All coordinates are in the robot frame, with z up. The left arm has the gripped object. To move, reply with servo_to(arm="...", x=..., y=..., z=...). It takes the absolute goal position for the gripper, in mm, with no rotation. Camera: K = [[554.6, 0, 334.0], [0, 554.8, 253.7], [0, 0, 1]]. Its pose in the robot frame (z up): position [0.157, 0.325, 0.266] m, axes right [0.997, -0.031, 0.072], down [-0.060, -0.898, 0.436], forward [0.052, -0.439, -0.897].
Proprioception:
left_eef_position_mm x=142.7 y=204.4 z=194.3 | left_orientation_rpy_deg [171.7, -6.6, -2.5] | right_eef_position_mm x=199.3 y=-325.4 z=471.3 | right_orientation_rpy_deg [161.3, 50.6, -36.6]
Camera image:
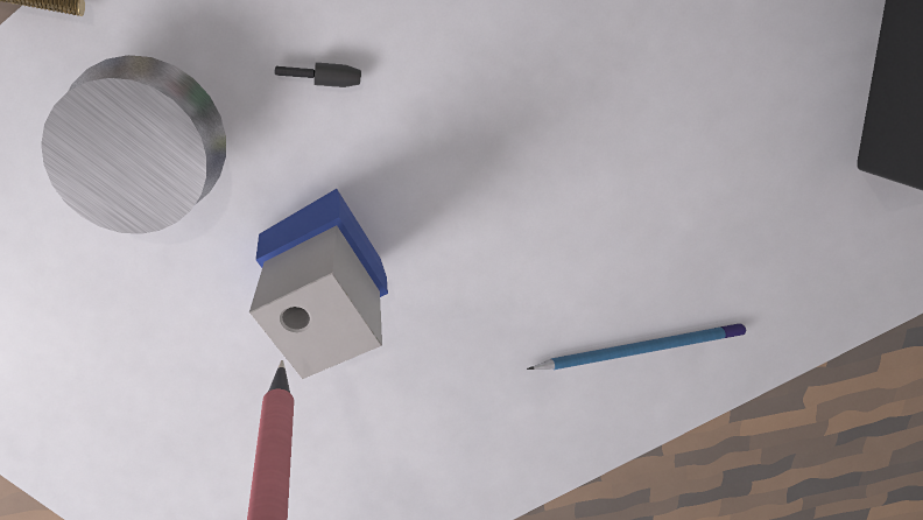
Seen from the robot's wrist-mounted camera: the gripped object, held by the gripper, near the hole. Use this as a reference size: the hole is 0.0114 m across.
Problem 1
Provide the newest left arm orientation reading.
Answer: [171.7, -6.6, -2.5]
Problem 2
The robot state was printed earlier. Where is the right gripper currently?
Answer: x=199.3 y=-325.4 z=471.3
